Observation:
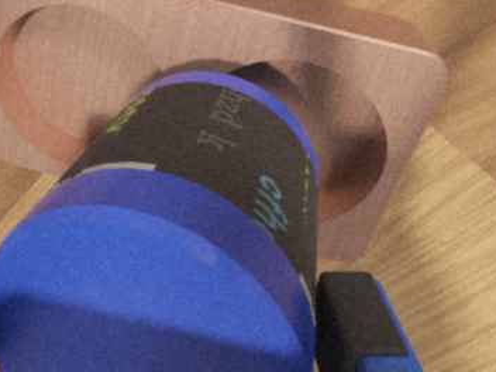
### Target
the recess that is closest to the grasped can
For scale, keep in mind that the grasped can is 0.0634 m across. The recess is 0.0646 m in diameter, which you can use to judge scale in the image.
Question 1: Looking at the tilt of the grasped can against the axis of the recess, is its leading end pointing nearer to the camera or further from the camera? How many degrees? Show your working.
If it were straight, the grasped can would be seen about 37° from end-on
It's seen about 32° from end-on
Its rear end leans 37 - 32 = 5° nearer to the camera, so its leading end points further from the camera
Answer: further, 5°
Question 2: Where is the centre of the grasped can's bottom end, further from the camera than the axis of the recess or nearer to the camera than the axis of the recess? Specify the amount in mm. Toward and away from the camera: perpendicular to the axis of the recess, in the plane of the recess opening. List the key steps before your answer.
Leading end at [210, 166], recess at [282, 148]
Gap along the axis ≈ 17.7 mm
Pushed straight in, it lands at [216, 135]
Its miss has a component of 5.3 px nearer to the camera
Scale that way ≈ 2.54 px/mm
Offset = 5.3 / 2.54 = 2.1 mm
Answer: nearer, 2.1 mm
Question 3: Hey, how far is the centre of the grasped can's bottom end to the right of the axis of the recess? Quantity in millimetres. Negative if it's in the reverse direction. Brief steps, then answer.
Leading end at [210, 166], recess at [282, 148]
Gap along the axis ≈ 17.7 mm
Pushed straight in, it lands at [216, 135]
Its miss has a component of 66.7 px to the left
Scale that way ≈ 3.05 px/mm
Offset = 66.7 / 3.05 = 21.9 mm
Answer: -21.9
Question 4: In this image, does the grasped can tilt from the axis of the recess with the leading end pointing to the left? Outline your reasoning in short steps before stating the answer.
Leading end at [210, 166]
50 mm back along its center line: [162, 281]
If it were straight, that would be at [184, 304]
The difference has a component of 23.2 px to the left
At about 4.6 px/mm, that's 23.2 / 4.6 = 5.0 mm
Its rear end leans asin(5.0 / 50) = 6° that way, so its leading end points to the right
Answer: no
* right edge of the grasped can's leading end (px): [310, 185]
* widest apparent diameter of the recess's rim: 201 px
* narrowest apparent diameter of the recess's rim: 165 px
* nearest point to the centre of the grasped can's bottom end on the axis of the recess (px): [283, 181]
